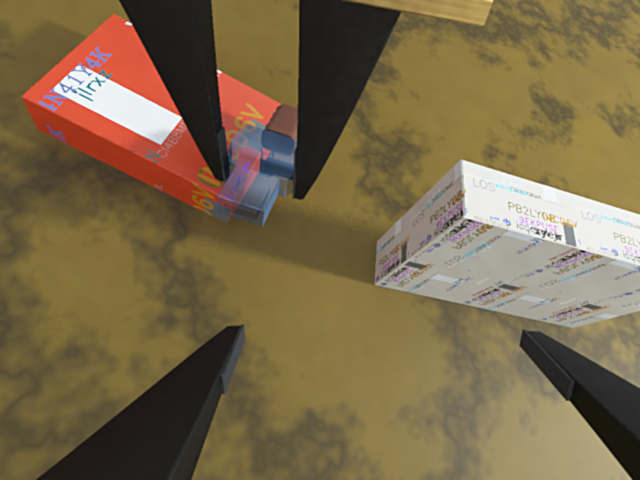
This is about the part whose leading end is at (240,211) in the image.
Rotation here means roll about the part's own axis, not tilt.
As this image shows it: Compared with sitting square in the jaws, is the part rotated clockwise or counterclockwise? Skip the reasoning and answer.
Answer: Clockwise
